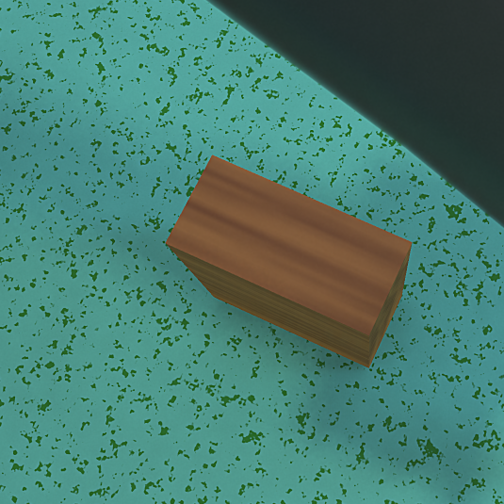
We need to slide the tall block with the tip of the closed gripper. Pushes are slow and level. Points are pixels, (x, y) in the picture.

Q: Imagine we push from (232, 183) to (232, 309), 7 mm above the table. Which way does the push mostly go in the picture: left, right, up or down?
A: down

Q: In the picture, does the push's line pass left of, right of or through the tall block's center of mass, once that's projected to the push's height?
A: Left of it

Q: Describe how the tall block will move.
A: It slides, and turns counterclockwise by about 35° (seen from above).
